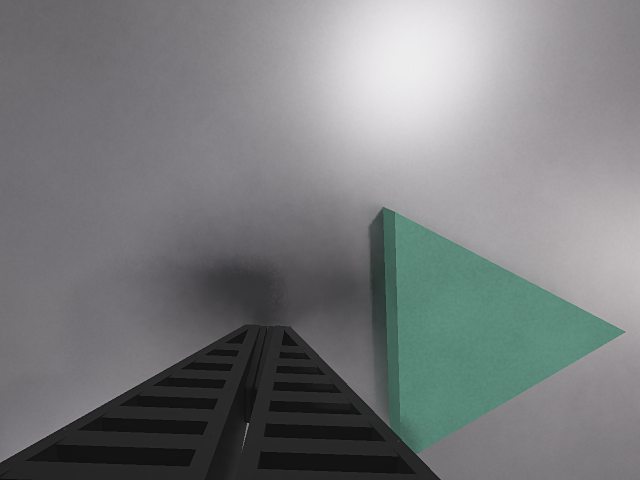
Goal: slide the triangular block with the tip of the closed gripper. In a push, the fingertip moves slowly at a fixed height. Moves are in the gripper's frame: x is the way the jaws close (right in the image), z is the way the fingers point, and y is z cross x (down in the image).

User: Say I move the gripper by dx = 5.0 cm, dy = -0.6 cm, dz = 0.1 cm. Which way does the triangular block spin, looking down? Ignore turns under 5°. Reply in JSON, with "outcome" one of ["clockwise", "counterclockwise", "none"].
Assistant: {"outcome": "none"}

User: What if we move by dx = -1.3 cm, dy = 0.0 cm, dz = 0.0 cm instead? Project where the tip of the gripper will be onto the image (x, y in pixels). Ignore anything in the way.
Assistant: (217, 338)
